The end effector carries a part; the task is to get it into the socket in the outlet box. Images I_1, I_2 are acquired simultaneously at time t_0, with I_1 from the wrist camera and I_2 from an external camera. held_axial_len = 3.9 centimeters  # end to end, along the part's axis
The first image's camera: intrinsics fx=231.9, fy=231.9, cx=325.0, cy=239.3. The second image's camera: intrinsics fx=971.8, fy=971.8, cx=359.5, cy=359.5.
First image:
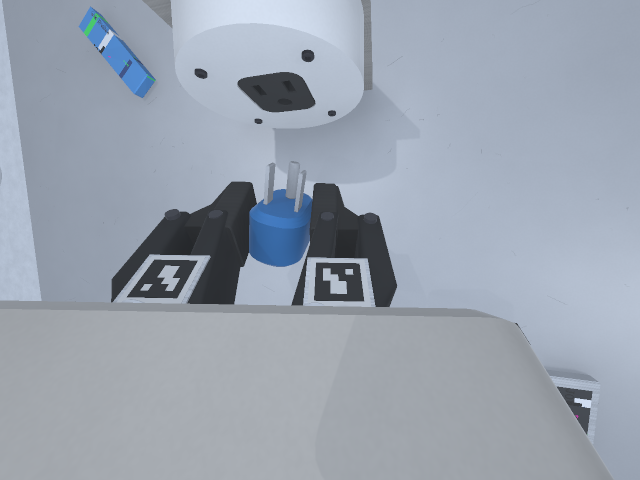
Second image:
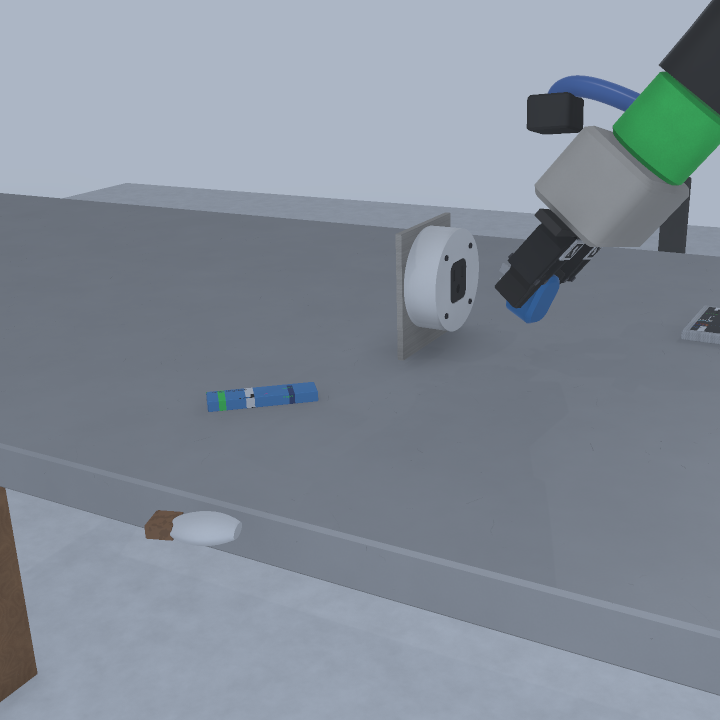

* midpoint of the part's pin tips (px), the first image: (290, 165)
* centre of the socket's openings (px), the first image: (279, 95)
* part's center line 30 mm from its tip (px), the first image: (283, 230)
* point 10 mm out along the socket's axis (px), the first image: (280, 120)
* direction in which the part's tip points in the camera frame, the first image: [0.19, -0.85, -0.50]
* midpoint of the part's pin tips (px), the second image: (503, 272)
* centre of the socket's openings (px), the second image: (458, 280)
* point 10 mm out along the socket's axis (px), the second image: (471, 282)
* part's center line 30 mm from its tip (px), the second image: (535, 295)
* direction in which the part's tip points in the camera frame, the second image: [-0.64, -0.57, 0.52]
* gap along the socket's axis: 31 mm
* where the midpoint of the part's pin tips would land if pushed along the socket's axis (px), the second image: (462, 267)
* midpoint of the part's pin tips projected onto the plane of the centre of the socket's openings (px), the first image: (289, 83)

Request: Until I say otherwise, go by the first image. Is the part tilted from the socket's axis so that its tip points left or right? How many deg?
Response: right, 7°

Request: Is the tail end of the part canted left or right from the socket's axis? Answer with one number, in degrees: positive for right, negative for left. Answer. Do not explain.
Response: -7

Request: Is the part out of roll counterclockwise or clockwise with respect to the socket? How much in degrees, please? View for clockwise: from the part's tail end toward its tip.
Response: clockwise, 5°

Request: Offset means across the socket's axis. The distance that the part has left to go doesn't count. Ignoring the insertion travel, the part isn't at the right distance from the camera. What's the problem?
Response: It's too close to the camera.

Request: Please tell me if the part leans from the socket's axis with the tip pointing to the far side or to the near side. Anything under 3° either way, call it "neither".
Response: near side

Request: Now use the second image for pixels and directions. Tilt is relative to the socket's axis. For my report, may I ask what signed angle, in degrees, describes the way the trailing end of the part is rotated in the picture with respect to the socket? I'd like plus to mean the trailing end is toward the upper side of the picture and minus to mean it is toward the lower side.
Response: -26°

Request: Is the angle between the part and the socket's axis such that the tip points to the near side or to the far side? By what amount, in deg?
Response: far side, 10°

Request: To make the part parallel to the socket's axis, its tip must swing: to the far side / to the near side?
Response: near side
